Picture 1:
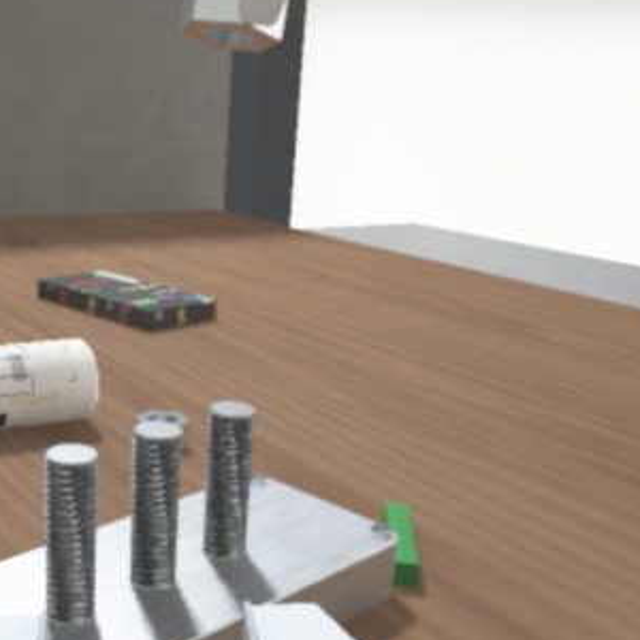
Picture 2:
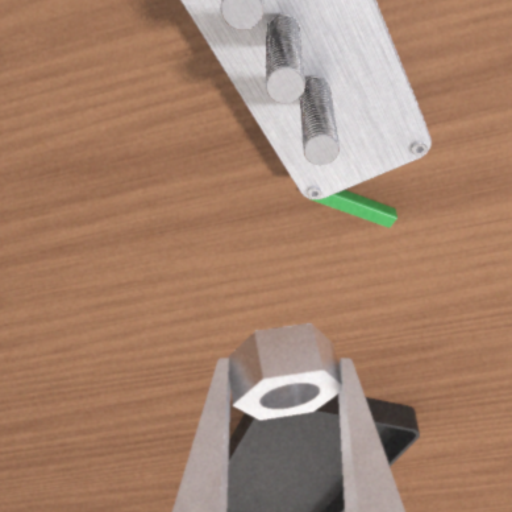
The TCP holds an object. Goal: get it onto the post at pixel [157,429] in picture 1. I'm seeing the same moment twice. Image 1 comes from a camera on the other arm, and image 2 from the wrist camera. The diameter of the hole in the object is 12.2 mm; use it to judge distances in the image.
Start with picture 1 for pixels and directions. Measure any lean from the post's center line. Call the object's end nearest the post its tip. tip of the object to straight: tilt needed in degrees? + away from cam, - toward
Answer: +12.9°
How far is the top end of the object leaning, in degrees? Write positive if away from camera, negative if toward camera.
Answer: +12.9°
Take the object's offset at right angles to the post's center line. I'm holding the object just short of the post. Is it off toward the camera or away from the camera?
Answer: It's off away from the camera.
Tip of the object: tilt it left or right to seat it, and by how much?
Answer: Right by 6.9°
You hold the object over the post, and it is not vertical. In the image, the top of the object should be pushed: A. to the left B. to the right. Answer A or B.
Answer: A
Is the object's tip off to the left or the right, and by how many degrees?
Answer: The left, 6.9°
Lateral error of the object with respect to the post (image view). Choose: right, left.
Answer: Right
